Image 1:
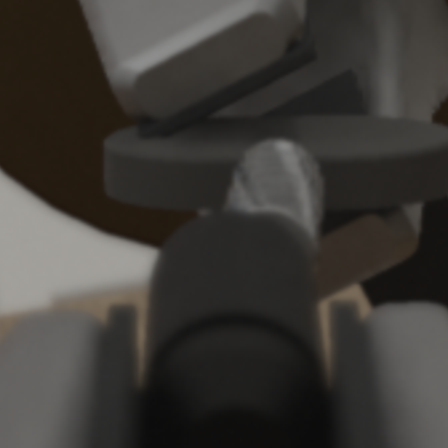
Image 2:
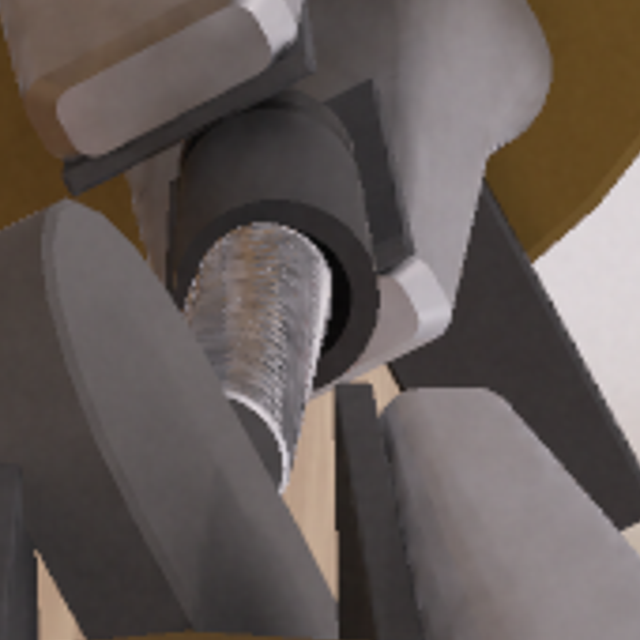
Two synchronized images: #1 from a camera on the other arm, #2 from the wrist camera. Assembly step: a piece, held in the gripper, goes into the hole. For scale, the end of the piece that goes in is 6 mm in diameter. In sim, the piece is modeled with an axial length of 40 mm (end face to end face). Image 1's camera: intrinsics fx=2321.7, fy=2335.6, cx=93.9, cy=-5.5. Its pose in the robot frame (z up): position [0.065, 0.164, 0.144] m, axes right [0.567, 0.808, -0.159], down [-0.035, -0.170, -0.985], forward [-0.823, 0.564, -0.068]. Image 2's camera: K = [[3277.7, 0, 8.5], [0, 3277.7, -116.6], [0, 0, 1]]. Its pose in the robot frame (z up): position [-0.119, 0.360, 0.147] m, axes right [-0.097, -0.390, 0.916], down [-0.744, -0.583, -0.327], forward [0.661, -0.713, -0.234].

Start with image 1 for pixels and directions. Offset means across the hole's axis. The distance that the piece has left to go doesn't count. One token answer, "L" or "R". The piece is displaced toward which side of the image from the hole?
R
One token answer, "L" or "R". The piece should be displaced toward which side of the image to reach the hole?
L
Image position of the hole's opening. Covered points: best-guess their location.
(232, 290)
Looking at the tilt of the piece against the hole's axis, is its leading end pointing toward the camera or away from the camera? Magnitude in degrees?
toward, 5°
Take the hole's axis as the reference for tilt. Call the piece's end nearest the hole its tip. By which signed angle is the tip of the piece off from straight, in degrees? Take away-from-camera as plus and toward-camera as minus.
-5°
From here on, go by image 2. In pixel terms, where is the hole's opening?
(276, 299)
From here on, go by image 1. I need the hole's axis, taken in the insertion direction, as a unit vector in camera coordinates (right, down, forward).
[-0.05, 0.20, -0.98]
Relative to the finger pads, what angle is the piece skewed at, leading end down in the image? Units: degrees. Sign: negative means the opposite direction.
-7
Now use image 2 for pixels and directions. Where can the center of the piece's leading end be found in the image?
(265, 286)
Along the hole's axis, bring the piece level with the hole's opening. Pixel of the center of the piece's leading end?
(263, 256)
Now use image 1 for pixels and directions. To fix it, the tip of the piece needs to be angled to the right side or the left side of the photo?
It needs to be angled to the right side.
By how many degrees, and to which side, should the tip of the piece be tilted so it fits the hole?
3° to the right
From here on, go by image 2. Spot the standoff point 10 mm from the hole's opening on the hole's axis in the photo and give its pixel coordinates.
(281, 369)
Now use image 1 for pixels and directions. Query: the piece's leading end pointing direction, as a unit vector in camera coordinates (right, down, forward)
[-0.11, 0.11, -0.99]
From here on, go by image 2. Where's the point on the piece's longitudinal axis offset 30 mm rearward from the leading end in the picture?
(186, 535)
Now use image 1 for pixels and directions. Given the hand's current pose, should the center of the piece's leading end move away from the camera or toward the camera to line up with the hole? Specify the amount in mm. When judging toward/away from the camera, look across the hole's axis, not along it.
0 mm
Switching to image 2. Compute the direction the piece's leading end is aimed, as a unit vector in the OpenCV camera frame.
[0.17, -0.17, 0.97]
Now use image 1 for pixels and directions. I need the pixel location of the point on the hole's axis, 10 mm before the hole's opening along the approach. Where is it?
(230, 236)
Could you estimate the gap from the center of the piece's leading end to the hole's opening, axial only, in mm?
5 mm
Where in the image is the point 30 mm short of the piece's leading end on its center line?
(280, 163)
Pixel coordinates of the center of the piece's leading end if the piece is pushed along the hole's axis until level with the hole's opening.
(268, 282)
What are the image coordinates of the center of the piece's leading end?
(266, 257)
